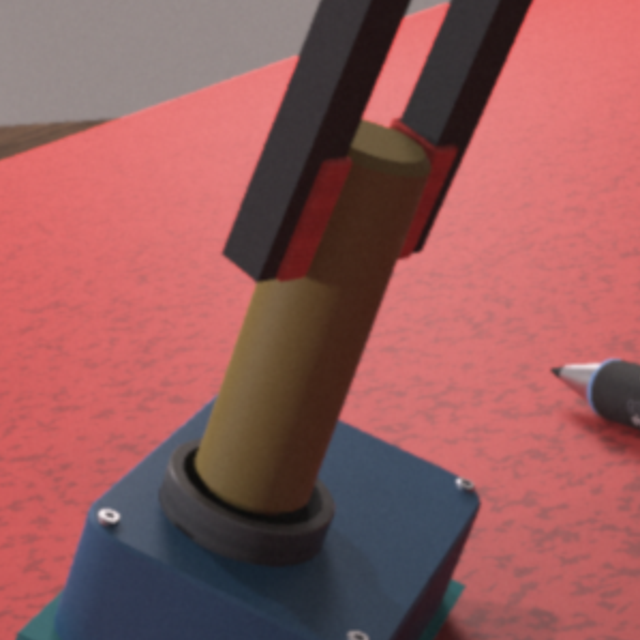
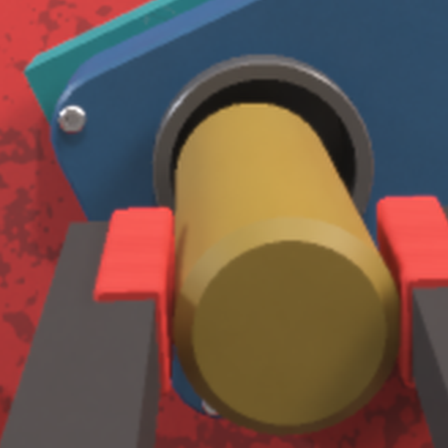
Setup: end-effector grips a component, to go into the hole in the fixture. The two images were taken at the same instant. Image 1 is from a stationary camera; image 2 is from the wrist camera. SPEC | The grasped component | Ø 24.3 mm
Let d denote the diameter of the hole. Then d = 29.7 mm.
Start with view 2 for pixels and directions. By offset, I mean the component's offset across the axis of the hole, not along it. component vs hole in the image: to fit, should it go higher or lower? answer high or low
high
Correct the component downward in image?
No
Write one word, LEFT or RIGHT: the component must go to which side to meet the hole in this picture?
RIGHT
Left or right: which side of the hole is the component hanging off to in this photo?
left
